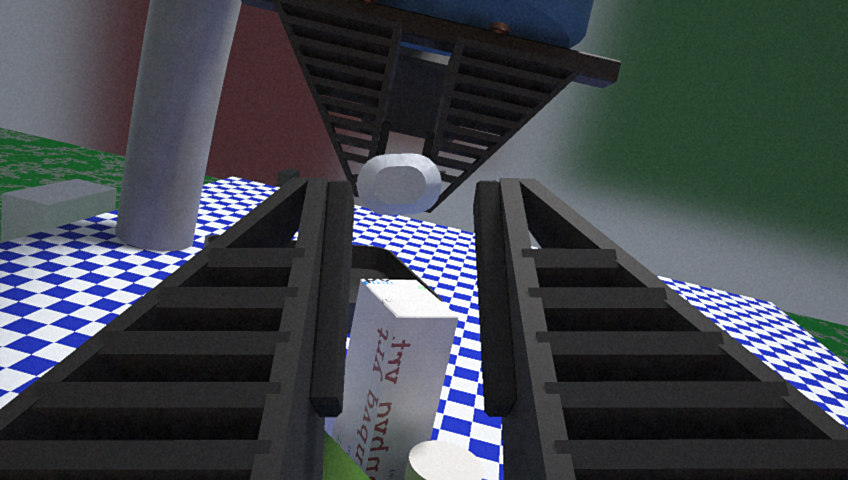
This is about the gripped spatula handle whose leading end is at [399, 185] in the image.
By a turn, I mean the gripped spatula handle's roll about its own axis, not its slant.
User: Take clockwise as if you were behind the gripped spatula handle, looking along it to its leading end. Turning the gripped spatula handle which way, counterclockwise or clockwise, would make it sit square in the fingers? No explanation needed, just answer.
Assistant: counterclockwise
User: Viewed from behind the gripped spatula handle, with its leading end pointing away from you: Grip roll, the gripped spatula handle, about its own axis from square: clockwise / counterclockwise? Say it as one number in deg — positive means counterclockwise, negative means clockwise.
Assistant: -15
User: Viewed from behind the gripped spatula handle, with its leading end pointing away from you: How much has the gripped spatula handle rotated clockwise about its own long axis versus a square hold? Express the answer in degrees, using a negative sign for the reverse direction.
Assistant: 15
